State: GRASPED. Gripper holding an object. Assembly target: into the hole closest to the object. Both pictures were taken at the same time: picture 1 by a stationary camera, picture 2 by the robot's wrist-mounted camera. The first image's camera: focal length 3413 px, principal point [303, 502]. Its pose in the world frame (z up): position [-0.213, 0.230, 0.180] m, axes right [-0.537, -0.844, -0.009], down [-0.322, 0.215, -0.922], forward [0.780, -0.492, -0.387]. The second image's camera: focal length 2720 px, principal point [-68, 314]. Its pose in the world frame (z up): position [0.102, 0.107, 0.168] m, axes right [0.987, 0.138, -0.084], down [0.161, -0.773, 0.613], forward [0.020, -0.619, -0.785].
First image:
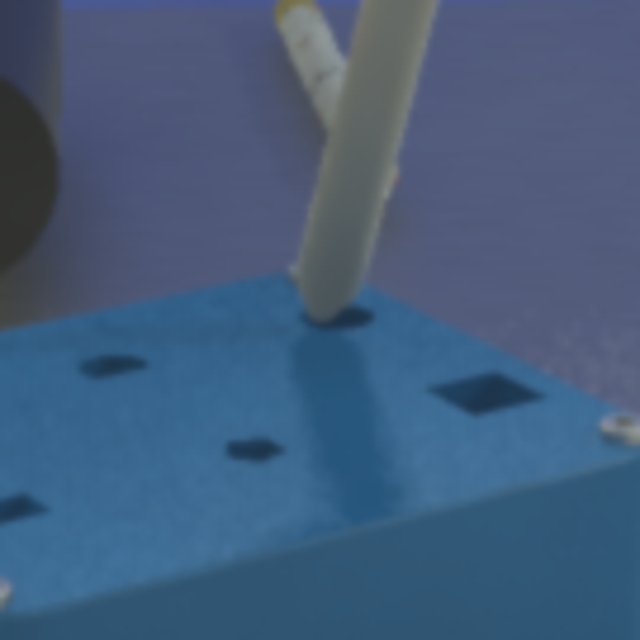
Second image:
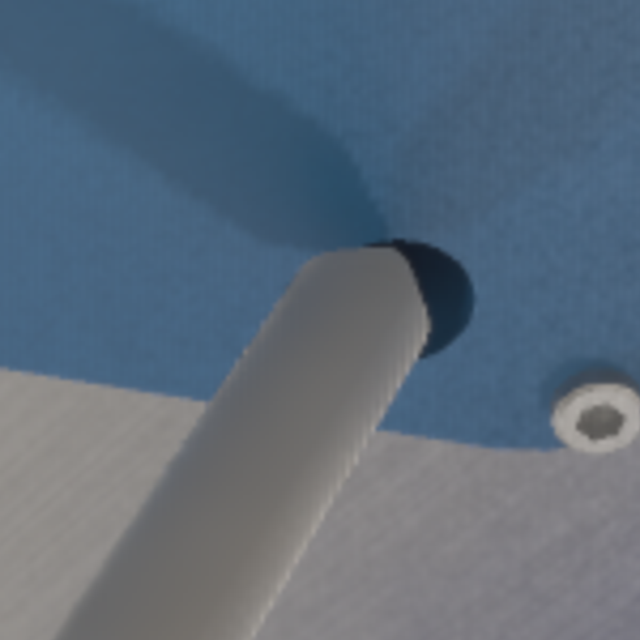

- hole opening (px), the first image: [337, 317]
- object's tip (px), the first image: [320, 313]
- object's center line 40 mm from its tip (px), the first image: [386, 53]
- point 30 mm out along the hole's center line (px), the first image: [335, 90]
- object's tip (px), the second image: [385, 268]
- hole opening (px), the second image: [395, 302]
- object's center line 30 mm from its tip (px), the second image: [205, 556]
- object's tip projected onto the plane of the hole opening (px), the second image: [384, 252]
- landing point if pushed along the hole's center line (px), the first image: [320, 325]

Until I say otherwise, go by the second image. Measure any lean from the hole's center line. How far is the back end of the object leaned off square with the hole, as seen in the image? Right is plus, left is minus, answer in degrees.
-21°

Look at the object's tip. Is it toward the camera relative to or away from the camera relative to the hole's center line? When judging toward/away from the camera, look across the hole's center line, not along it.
toward

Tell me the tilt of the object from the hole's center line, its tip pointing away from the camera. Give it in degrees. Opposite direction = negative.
6

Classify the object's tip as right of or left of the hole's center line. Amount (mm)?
left, 0.5 mm
